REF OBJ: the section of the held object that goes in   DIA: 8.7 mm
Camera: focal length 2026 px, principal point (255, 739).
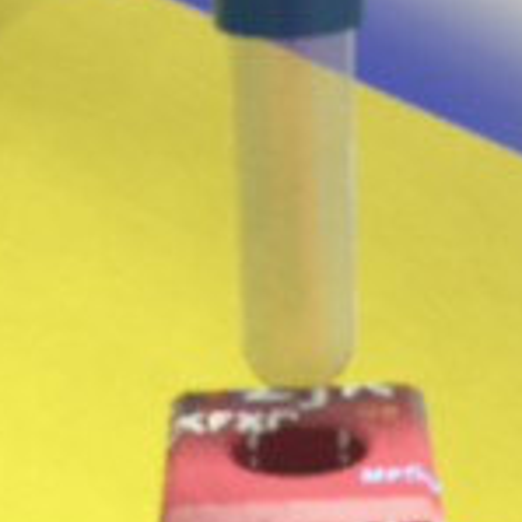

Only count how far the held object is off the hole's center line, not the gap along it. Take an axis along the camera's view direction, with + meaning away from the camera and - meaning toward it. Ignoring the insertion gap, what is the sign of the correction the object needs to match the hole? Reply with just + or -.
-
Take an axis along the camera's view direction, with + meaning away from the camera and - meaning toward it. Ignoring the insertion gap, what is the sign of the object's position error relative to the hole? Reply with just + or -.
+
